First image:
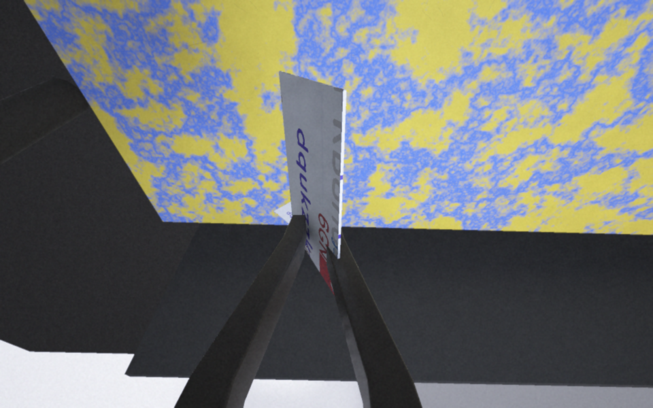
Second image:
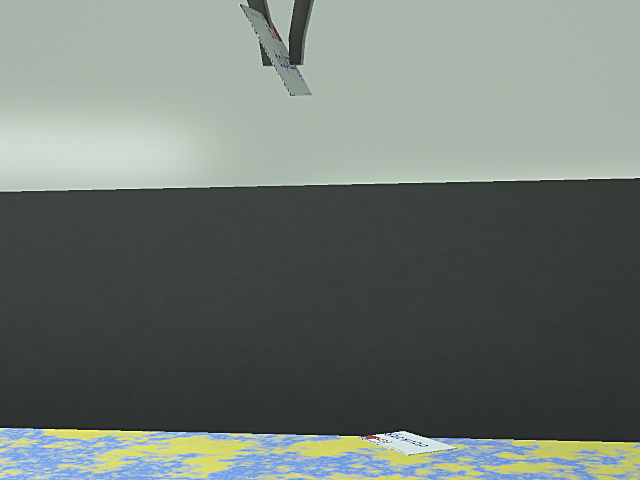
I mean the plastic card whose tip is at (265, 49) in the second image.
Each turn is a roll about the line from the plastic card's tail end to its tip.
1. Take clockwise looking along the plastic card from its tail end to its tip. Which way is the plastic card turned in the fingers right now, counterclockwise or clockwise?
clockwise
